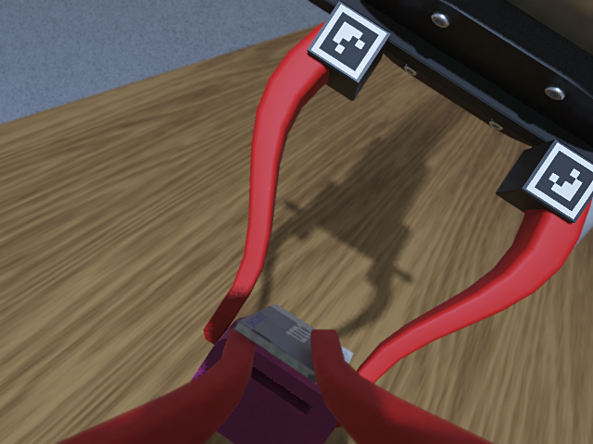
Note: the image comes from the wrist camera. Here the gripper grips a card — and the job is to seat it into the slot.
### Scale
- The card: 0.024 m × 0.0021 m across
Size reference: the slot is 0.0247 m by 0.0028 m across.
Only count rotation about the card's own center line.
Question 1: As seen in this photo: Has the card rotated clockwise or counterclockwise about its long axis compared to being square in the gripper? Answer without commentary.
Clockwise
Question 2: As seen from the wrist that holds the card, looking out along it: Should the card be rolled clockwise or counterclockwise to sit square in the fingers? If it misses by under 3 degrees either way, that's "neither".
Counterclockwise
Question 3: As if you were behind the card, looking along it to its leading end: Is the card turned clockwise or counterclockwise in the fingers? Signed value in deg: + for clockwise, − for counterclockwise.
+30
